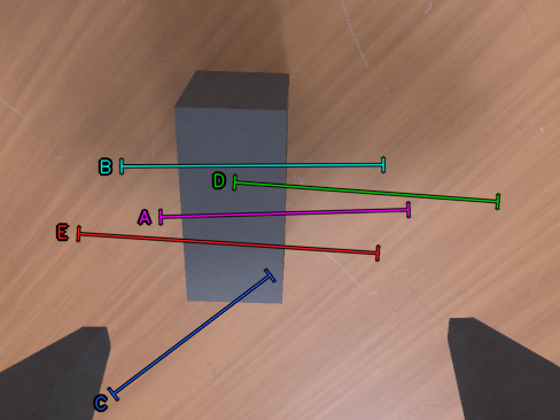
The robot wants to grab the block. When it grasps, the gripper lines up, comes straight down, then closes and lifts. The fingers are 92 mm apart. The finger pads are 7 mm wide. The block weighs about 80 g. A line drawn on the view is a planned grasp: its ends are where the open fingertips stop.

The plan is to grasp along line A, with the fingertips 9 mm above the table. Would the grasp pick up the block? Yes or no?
Yes
